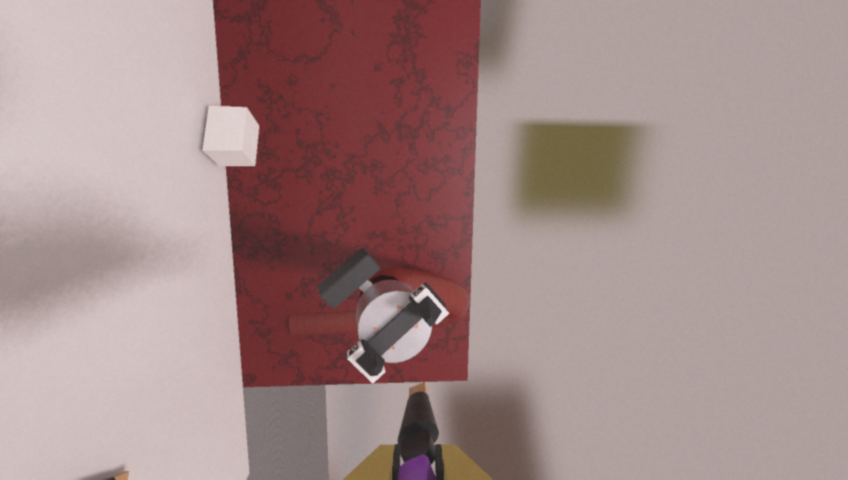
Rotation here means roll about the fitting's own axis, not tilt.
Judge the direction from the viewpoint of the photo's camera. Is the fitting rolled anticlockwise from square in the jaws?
yes
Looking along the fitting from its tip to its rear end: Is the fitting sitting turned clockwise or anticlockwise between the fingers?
clockwise
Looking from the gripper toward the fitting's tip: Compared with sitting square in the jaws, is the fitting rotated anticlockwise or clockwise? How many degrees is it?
anticlockwise, 22.3°
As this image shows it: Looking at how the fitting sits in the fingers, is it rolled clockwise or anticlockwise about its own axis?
anticlockwise
